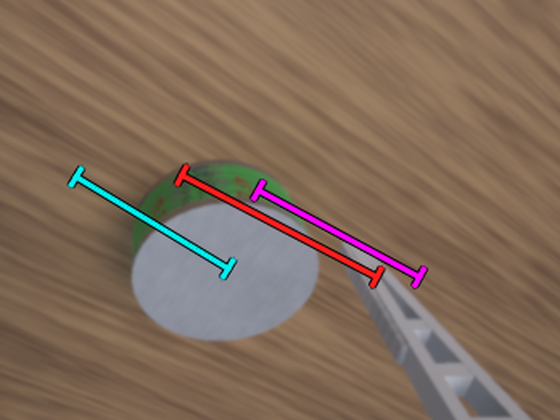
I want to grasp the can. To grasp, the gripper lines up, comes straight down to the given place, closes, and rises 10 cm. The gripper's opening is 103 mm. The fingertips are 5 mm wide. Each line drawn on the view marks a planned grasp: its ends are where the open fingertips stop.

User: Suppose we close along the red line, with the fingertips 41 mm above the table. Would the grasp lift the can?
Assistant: No
